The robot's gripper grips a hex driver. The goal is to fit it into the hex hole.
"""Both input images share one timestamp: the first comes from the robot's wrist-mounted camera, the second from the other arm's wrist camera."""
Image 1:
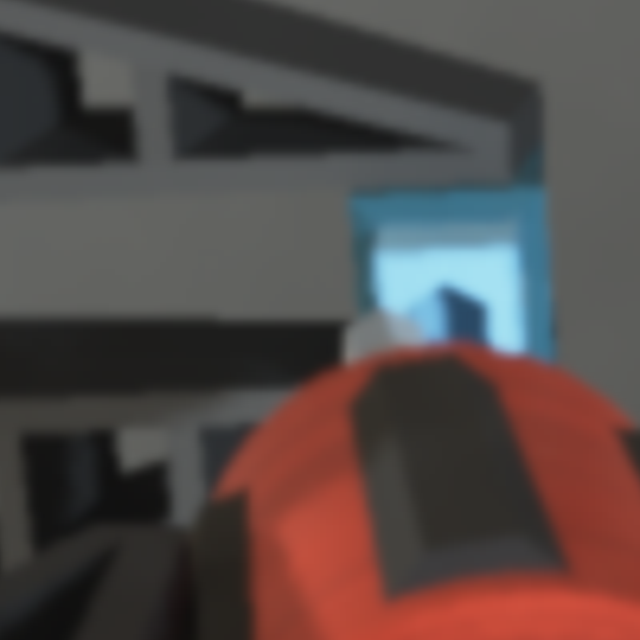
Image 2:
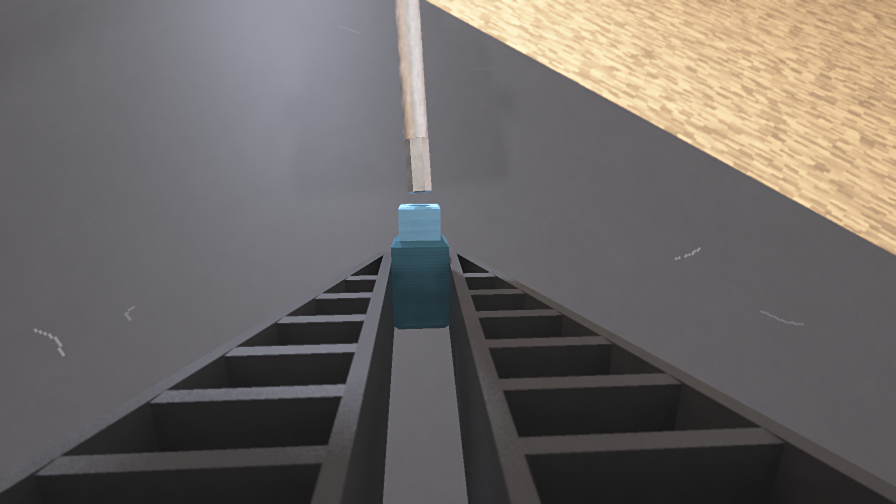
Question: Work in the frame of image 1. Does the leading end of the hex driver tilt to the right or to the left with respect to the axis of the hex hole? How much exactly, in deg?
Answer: 5° left

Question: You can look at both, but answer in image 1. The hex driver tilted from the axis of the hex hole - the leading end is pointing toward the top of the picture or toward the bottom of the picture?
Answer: Down

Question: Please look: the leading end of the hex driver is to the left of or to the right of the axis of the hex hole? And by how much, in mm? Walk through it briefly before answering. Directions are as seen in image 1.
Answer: Leading end at (384, 347), hex hole at (449, 328)
Gap along the axis ≈ 2.7 mm
Pushed straight in, it lands at (386, 334)
Its miss has a component of 62.9 px to the left
Scale that way ≈ 19.45 px/mm
Offset = 62.9 / 19.45 = 3.2 mm
So: 3.2 mm left
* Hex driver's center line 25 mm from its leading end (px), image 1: (413, 459)
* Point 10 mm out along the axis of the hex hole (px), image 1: (444, 377)
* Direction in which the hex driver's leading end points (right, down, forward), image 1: [-0.14, -0.26, 0.95]
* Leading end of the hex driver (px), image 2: (419, 192)
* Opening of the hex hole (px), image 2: (419, 205)
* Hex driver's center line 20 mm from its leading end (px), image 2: (412, 85)
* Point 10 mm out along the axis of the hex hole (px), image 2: (418, 153)
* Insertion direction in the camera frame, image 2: [0.01, 0.98, 0.18]
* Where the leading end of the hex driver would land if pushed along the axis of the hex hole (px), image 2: (420, 207)
